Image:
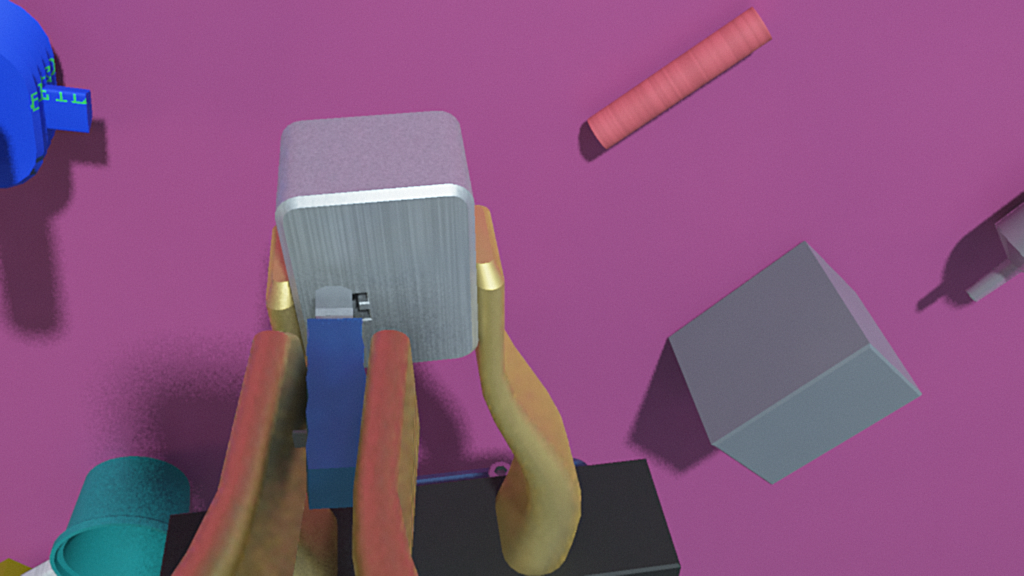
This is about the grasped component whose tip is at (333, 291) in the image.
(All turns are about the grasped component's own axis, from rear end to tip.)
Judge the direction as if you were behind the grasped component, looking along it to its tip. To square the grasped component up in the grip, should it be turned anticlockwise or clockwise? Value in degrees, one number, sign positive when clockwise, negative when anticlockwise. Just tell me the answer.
-7
